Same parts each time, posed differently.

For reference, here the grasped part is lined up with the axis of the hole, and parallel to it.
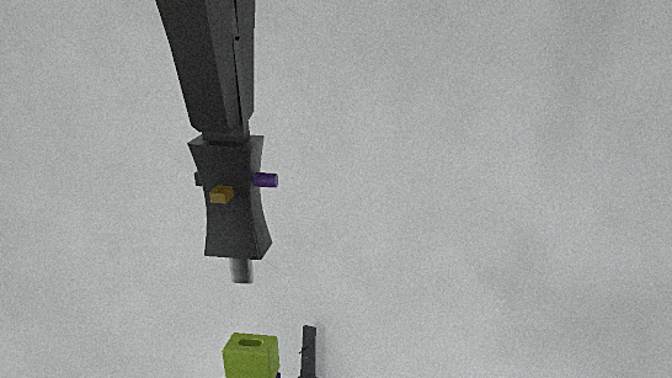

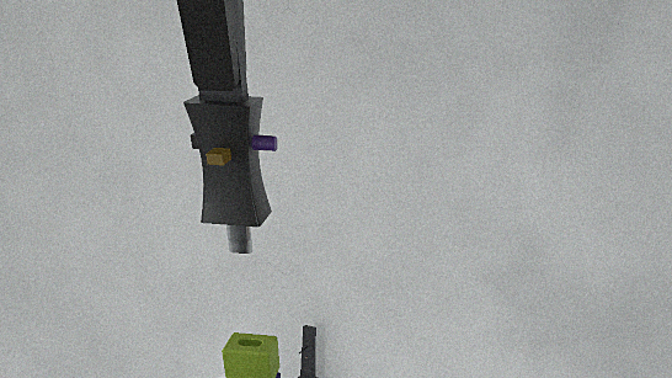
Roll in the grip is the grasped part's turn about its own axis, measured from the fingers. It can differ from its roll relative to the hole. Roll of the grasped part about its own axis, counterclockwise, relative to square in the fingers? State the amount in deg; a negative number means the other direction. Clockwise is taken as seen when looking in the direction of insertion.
-10
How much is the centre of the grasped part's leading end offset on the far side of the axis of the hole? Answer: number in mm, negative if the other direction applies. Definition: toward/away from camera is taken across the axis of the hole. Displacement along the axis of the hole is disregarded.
+0.1

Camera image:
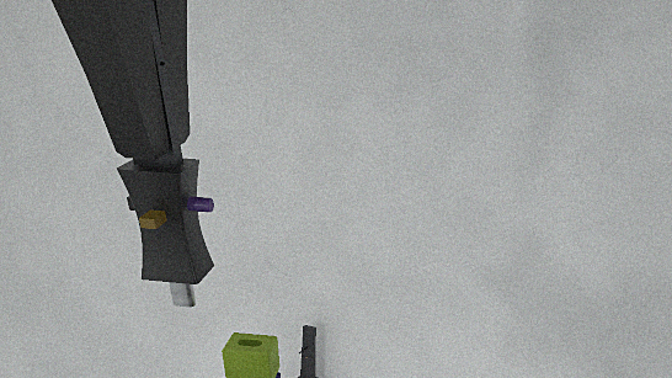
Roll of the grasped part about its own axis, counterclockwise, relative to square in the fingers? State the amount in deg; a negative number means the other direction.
0
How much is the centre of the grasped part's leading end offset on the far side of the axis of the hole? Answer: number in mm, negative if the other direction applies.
-0.1

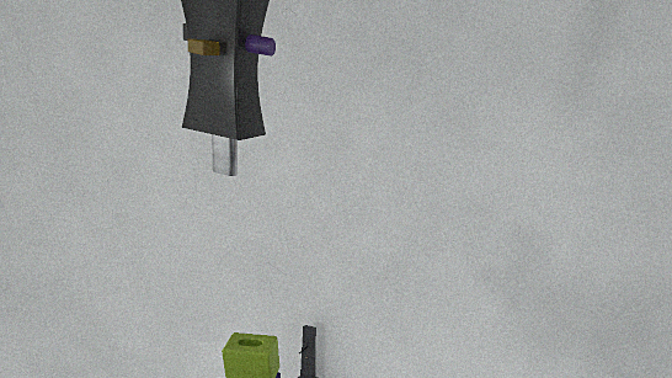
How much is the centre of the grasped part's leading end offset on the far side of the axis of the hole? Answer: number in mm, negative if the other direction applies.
-2.0
